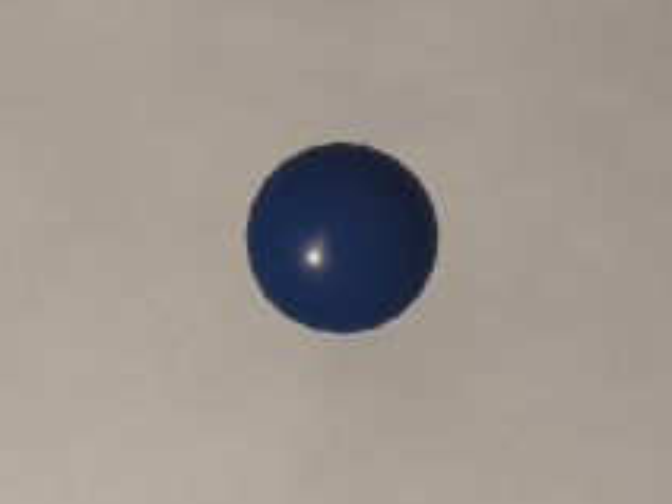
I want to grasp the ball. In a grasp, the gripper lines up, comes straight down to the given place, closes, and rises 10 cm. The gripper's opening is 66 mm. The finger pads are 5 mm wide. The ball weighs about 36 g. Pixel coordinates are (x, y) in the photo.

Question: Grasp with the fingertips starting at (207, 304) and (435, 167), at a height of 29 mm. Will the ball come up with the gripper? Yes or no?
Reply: Yes
